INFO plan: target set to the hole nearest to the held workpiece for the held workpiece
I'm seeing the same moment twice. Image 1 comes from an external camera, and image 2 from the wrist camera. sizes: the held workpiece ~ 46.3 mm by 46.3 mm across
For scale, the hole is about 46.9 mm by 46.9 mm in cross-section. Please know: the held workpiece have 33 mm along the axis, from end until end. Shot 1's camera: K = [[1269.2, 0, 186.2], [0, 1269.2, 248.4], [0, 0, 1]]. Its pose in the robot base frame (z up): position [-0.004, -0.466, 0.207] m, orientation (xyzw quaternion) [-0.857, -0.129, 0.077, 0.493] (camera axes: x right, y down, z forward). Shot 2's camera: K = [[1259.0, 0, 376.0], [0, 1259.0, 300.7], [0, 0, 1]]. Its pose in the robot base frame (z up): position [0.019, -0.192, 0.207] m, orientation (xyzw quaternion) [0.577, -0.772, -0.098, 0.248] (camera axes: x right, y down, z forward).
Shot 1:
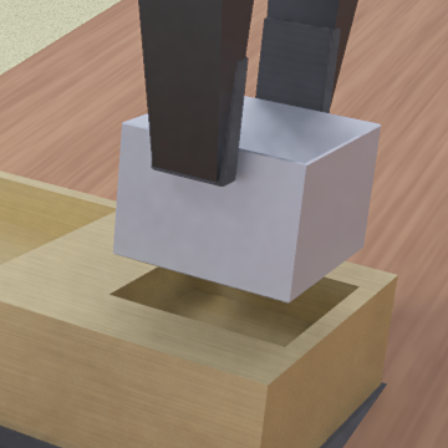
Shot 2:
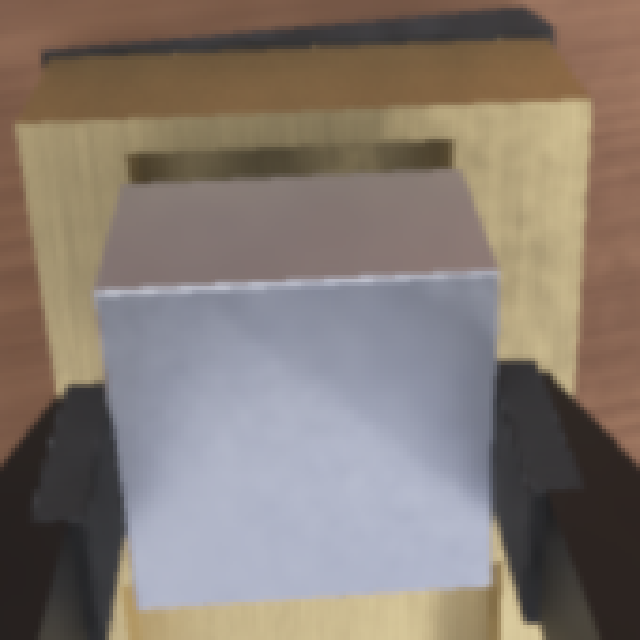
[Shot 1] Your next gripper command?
It's lined up and straight, so guide it straight in.
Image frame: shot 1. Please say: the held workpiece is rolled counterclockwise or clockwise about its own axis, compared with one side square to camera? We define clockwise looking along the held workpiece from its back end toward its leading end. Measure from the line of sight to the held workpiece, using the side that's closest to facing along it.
clockwise
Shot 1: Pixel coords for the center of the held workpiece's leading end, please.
[241, 251]
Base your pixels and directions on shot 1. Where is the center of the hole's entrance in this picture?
[238, 290]
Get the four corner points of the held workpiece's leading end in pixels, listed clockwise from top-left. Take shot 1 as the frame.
[112, 254], [202, 207], [363, 248], [289, 304]
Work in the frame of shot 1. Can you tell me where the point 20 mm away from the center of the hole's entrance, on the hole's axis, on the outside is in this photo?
[246, 214]
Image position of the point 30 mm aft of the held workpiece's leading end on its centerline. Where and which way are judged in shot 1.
[254, 133]
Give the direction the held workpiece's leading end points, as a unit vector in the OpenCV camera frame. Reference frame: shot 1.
[-0.09, 0.93, 0.35]
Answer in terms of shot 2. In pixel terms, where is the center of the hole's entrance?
[298, 291]
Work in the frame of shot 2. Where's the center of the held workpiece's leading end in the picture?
[300, 324]
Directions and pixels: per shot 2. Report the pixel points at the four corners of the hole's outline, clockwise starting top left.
[126, 153], [453, 138], [450, 413], [158, 430]
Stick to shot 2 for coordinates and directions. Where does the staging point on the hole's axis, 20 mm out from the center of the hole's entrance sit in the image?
[302, 357]
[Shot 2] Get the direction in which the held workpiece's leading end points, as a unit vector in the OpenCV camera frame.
[-0.08, -0.46, 0.89]
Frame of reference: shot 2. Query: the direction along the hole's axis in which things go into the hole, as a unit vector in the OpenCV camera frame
[-0.08, -0.46, 0.89]
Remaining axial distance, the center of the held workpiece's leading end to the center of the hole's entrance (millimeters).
10.4 mm
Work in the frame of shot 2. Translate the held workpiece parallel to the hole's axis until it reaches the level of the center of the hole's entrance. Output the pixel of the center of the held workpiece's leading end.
[298, 292]
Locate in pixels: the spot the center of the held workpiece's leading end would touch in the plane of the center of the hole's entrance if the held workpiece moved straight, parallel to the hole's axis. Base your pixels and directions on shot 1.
[237, 290]
